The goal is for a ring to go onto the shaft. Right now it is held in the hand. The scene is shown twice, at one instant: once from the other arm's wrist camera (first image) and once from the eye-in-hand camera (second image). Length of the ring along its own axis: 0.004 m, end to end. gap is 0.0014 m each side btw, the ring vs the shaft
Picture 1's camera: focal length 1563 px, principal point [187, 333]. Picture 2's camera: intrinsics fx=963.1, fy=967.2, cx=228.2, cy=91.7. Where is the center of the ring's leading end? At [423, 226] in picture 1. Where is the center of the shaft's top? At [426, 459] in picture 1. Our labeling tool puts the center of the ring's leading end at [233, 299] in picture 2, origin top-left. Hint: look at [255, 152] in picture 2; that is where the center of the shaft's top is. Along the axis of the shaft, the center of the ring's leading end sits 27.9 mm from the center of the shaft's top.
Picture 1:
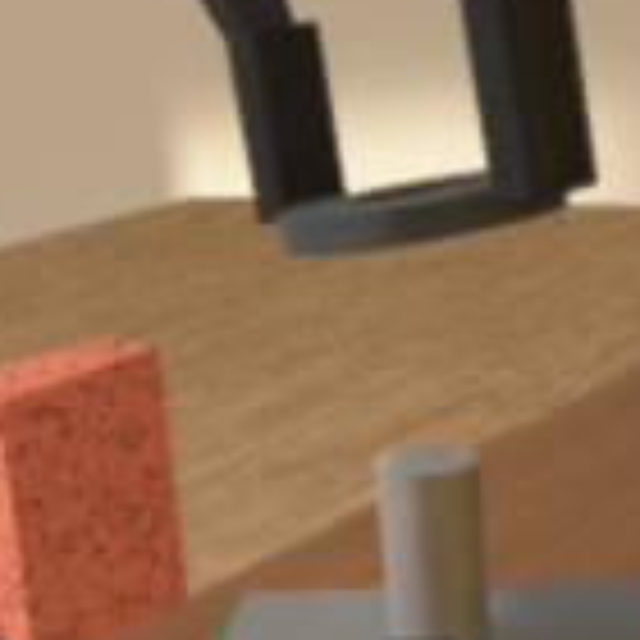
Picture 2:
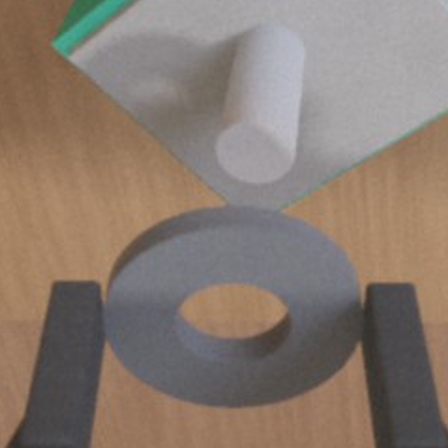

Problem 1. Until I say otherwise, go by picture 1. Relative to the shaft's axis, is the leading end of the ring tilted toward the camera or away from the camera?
Toward

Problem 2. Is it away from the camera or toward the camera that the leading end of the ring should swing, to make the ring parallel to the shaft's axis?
Away

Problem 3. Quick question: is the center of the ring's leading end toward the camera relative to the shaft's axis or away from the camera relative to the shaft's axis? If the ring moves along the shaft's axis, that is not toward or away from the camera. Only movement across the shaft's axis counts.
Away
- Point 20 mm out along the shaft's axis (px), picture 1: [412, 297]
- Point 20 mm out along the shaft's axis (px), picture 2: [241, 243]
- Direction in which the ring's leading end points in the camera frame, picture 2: [0.01, -0.57, 0.82]
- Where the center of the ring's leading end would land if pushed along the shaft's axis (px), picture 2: [253, 165]
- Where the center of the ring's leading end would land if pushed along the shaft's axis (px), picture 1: [442, 453]
